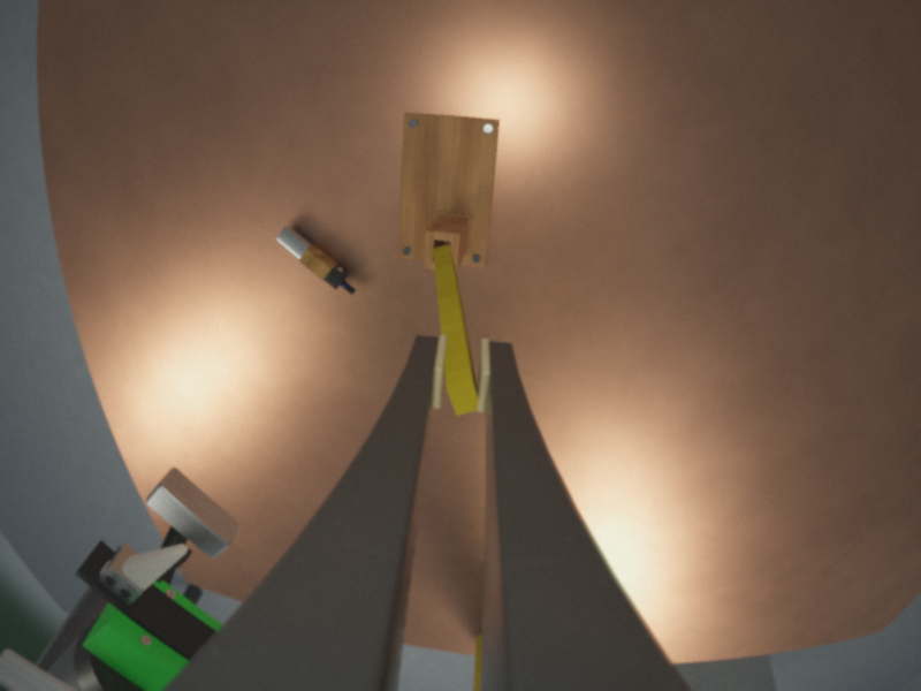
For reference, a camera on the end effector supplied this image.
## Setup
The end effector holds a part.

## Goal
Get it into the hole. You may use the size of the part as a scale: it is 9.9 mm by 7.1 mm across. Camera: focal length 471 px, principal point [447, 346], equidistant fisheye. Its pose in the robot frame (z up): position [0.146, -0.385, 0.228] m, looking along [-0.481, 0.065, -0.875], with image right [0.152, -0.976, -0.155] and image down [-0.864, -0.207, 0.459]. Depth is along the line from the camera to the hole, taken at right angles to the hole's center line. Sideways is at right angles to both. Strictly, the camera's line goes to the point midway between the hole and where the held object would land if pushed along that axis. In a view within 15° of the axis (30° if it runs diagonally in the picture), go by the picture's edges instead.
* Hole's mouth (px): [441, 251]
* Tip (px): [444, 256]
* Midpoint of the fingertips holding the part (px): [462, 355]
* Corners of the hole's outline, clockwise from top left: [433, 239], [450, 241], [449, 263], [432, 261]
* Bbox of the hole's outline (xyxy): [432, 239, 450, 263]
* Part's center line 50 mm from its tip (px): [453, 321]
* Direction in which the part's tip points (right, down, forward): [-0.07, -0.59, 0.80]
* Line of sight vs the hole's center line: 19 degrees
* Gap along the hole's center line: 0.0278 m
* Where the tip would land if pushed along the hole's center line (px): [453, 240]

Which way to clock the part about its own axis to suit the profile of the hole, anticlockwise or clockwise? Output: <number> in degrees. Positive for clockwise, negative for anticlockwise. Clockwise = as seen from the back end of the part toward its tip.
19

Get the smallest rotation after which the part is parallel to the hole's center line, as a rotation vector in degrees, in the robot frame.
[-14, 7, 0]

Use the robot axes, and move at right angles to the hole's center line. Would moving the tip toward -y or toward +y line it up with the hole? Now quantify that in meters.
+y, 0.0049 m

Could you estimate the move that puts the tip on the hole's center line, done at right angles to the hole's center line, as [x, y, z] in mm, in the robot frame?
[-6.7, 4.9, 0.0]

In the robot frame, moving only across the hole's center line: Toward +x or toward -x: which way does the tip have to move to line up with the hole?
-x

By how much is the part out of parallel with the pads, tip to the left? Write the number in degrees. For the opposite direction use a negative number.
7

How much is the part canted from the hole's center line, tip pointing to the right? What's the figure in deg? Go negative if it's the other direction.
-15

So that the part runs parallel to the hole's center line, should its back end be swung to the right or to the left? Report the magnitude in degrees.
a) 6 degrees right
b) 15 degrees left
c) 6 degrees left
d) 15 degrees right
b

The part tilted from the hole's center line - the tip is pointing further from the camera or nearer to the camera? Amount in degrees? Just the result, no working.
Nearer, 1 degree

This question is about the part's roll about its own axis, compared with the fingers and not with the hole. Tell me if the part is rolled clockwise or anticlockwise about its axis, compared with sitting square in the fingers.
Anticlockwise

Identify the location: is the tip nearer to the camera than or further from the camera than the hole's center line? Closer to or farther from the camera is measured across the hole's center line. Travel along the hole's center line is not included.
Nearer

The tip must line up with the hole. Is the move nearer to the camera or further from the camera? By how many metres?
Further, 0.0080 m
